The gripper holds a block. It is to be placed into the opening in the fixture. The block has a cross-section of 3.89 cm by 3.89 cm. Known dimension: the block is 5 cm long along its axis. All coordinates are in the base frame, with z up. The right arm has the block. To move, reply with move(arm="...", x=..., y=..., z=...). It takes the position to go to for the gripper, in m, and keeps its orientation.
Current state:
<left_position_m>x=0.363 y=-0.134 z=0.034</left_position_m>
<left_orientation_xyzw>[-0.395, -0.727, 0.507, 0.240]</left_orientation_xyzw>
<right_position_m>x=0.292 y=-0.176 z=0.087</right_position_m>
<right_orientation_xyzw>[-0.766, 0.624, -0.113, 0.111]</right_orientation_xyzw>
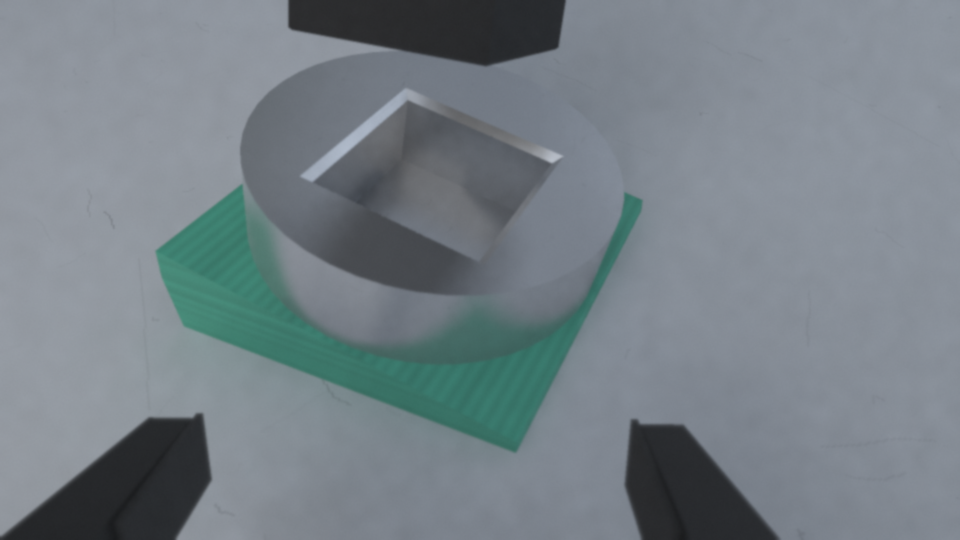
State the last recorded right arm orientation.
[-0.766, 0.624, -0.113, 0.111]
